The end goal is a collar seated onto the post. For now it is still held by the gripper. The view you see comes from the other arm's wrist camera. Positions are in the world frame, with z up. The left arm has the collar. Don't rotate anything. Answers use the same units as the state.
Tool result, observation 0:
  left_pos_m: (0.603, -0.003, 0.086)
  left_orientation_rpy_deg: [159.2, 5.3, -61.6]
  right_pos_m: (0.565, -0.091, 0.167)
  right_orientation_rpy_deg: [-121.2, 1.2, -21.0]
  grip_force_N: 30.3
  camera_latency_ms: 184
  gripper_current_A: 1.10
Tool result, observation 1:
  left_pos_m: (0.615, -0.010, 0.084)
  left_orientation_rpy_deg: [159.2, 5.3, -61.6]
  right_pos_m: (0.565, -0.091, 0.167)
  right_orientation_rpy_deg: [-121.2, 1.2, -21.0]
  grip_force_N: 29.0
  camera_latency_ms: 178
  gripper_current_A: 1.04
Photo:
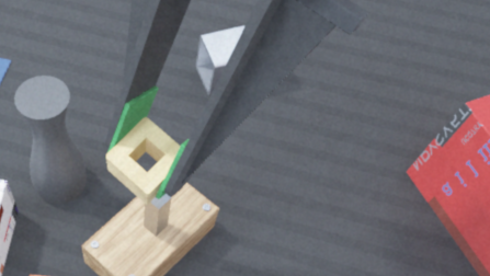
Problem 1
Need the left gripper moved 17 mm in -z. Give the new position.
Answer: (0.615, -0.010, 0.067)
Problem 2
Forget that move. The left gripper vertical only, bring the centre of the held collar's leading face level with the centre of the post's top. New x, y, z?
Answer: (0.615, -0.010, 0.058)
